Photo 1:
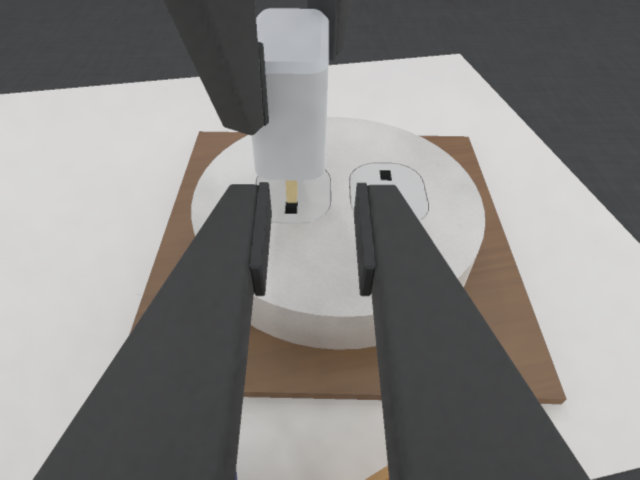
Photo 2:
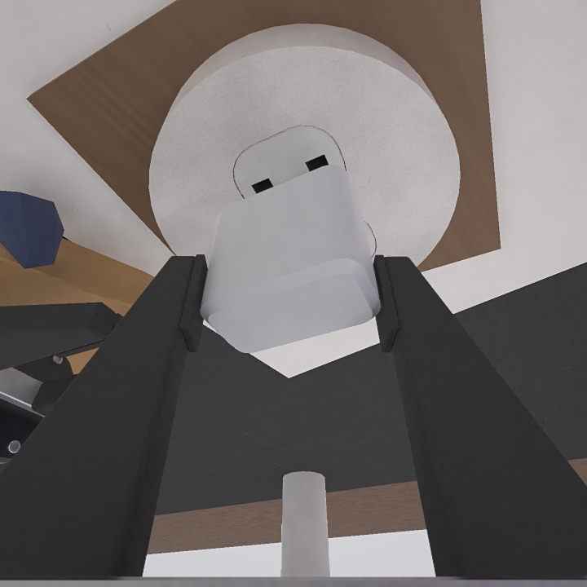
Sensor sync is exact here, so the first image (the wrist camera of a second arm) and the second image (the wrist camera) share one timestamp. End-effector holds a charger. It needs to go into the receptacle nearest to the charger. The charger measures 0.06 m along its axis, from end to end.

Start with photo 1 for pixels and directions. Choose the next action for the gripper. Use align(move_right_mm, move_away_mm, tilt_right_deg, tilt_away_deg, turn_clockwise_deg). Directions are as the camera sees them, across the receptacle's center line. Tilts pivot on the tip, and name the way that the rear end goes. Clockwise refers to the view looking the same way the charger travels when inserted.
align(-0.4, -0.1, 0, 0, 0)

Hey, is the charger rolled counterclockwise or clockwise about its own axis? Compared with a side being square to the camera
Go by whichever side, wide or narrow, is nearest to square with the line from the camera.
clockwise

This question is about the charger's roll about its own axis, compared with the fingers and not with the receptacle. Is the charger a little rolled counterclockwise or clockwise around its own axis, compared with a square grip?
counterclockwise
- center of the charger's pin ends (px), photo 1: [293, 180]
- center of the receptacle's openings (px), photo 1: [292, 189]
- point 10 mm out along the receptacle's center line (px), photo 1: [292, 171]
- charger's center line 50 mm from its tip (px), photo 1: [289, 63]
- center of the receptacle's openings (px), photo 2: [289, 175]
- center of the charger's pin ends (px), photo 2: [290, 185]
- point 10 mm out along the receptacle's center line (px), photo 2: [289, 191]
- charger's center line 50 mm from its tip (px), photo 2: [289, 288]
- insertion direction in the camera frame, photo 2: [0.00, -0.76, 0.65]
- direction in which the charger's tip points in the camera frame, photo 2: [0.00, -0.76, 0.65]
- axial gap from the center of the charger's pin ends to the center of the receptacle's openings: 5.3 mm
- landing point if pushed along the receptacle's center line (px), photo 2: [290, 176]
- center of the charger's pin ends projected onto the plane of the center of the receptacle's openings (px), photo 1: [293, 189]
